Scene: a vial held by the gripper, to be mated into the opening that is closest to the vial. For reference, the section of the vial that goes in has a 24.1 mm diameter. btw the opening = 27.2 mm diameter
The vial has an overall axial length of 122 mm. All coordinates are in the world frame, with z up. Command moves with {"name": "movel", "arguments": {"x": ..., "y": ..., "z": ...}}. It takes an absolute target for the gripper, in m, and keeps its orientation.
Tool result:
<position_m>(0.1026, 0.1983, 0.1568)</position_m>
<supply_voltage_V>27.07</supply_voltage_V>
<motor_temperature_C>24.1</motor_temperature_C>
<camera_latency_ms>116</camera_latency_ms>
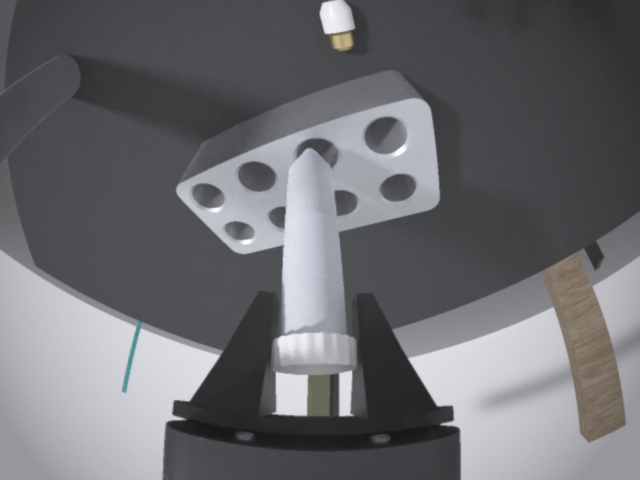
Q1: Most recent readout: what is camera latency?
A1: 116 ms
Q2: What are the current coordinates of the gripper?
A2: (0.1026, 0.1983, 0.1568)
